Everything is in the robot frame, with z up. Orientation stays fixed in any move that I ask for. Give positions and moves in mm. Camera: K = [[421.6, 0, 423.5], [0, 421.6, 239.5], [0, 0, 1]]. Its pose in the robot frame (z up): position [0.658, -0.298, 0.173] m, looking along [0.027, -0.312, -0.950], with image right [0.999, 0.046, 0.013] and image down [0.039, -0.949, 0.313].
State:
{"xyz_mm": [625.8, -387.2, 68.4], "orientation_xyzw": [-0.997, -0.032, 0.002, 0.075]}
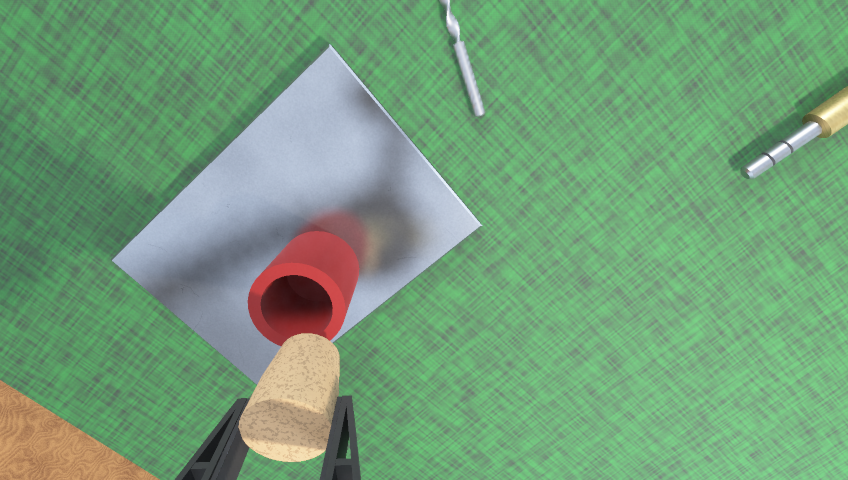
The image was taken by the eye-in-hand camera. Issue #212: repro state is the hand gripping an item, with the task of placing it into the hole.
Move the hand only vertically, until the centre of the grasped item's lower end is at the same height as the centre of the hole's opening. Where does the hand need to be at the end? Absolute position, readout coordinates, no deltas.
[625.8, -387.2, 61.3]
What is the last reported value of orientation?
[-0.997, -0.032, 0.002, 0.075]
